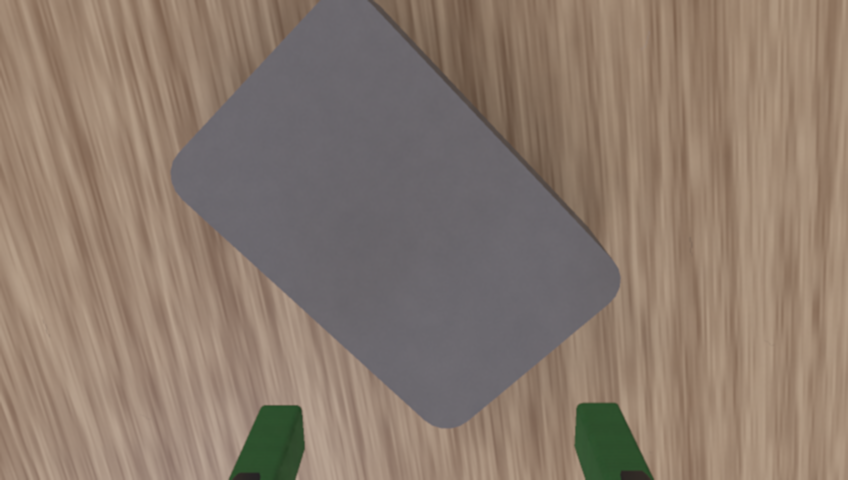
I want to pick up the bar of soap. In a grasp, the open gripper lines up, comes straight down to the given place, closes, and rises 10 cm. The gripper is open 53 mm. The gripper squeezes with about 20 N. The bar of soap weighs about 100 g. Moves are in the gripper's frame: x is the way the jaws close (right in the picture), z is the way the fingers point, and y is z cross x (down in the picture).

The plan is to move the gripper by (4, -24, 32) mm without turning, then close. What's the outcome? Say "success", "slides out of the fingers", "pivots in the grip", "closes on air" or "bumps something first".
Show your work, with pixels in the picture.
Open fingertips: (338, 259) and (570, 256)
Their height above the table: 18 mm
Way in: a finger hits the bar of soap at (578, 285).
Answer: bumps something first

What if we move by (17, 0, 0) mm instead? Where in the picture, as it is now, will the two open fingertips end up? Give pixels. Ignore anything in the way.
(391, 427) and (662, 425)

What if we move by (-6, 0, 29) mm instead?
(300, 359) and (524, 357)

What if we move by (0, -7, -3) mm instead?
(300, 402) and (580, 400)

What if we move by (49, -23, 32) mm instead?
(535, 261) and (769, 258)
